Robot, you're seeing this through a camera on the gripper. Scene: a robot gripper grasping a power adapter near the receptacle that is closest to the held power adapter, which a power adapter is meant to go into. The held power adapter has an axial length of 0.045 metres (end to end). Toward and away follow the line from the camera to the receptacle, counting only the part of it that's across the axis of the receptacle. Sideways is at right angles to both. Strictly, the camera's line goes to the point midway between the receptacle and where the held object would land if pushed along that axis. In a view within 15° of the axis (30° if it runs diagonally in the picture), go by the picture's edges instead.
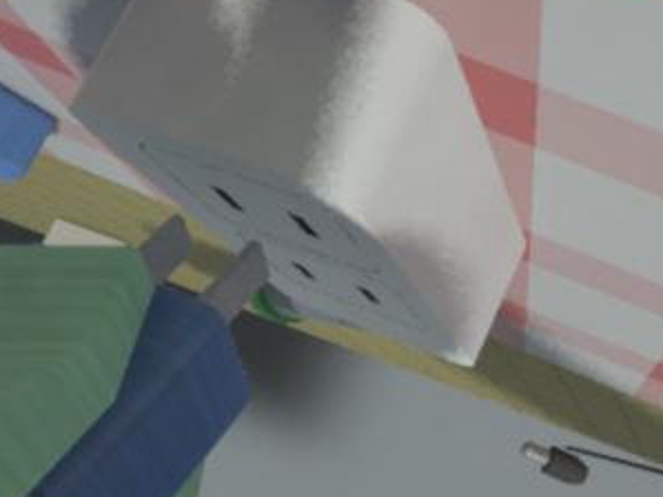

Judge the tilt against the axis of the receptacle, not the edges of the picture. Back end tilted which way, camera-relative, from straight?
Toward the camera.
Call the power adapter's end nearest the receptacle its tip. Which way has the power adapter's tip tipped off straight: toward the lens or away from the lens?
Away from the lens, by 22°.
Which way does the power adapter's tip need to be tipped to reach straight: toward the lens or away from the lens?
Toward the lens, by 22°.
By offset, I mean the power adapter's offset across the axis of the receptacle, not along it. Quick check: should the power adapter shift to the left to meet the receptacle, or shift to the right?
It should shift to the right.
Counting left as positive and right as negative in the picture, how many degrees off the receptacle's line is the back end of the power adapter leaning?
13°
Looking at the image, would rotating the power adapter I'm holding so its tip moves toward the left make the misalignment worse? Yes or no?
No
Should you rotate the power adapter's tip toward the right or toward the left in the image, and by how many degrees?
Toward the left, 13°
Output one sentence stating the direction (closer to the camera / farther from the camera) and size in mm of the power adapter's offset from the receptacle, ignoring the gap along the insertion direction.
The power adapter is 3 mm farther from the camera.
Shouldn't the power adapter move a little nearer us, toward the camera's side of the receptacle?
Yes
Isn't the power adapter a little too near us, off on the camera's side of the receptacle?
No
